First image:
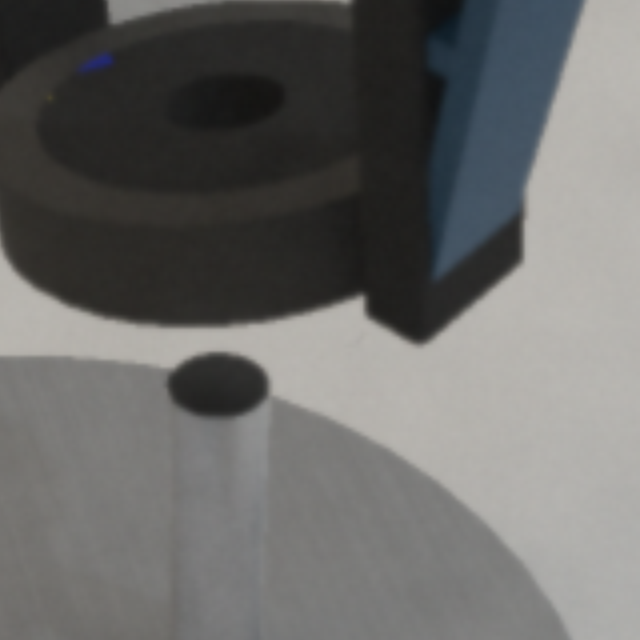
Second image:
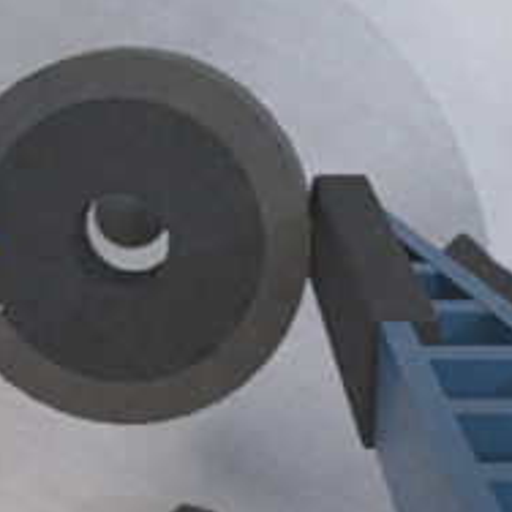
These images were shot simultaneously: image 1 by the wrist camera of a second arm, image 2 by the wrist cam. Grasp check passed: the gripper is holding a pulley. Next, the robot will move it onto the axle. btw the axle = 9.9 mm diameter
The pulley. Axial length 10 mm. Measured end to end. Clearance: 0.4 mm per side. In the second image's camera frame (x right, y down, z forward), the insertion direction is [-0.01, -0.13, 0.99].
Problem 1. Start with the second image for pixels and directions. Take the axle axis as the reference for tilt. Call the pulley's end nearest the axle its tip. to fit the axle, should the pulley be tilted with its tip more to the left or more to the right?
left
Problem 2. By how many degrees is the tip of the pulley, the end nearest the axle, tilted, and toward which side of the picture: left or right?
9° to the right
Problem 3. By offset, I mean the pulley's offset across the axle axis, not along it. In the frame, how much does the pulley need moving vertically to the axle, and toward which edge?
2 mm, toward the bottom edge
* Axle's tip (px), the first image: [218, 384]
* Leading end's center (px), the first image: [235, 205]
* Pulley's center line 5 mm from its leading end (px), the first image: [229, 152]
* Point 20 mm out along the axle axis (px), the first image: [220, 204]
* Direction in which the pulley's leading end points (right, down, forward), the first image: [0.11, 0.72, 0.69]
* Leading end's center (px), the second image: [132, 225]
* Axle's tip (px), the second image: [131, 211]
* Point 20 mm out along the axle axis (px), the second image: [133, 243]
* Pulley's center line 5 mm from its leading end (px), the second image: [126, 233]
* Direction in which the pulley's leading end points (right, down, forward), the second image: [0.16, -0.12, 0.98]
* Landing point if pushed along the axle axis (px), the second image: [131, 197]
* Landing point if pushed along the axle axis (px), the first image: [231, 375]
